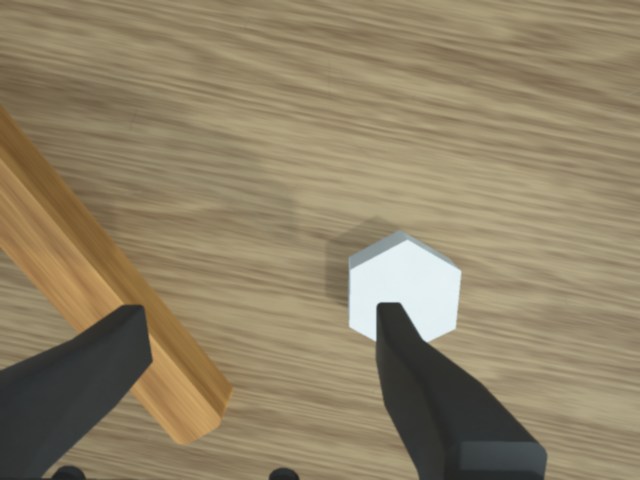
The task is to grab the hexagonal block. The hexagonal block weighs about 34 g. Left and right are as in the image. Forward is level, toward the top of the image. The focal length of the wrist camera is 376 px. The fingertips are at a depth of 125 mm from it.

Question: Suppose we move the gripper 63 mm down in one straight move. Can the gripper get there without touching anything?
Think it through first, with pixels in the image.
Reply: Path of the gripper's tip: (260, 334) to (285, 270)
Height above the table: 65 mm to 2 mm
After 47 mm, a finger hits the hexagonal block at (365, 302).
Answer: No.

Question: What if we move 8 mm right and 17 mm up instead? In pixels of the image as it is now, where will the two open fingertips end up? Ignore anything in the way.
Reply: (148, 365) and (412, 365)

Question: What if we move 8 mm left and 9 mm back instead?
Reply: (129, 359) and (351, 358)

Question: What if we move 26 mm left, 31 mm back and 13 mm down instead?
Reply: (109, 388) and (302, 389)

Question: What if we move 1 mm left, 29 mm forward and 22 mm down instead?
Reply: (165, 234) and (370, 230)

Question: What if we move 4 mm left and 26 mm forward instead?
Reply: (126, 260) and (365, 256)

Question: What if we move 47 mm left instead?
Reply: (12, 332) and (232, 331)

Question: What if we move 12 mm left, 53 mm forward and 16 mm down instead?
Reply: (118, 172) and (339, 166)
